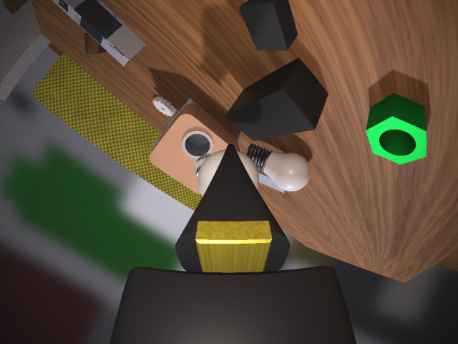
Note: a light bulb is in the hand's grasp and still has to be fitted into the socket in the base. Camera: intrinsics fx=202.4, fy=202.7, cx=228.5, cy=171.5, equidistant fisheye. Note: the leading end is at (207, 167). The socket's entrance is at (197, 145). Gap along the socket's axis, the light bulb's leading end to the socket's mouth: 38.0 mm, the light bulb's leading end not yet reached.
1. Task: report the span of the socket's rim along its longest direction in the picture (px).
25

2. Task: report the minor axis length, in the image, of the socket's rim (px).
22

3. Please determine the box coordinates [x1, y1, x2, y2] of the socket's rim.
[184, 133, 210, 156]

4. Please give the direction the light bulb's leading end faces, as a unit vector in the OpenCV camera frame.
[-0.37, -0.19, 0.91]

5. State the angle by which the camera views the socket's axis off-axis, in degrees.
28

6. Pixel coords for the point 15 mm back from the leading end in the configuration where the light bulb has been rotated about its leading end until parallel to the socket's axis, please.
(206, 176)

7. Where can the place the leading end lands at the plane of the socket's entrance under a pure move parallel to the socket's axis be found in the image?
(209, 148)

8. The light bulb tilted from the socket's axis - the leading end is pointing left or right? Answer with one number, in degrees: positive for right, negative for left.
-15

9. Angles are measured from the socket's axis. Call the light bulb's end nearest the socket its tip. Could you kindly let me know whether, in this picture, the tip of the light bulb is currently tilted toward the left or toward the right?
The tip is tilted toward the left.

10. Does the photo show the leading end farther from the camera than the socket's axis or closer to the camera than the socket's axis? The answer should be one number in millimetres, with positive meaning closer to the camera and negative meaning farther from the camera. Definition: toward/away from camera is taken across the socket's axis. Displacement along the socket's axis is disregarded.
-1

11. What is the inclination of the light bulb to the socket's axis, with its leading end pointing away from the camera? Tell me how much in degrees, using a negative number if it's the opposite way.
+26

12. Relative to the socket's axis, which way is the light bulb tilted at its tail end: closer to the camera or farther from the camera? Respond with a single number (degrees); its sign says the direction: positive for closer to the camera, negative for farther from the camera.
+26

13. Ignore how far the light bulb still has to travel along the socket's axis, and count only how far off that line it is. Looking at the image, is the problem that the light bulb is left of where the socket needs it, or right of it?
It's right of it.

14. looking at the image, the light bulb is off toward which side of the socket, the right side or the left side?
the right side
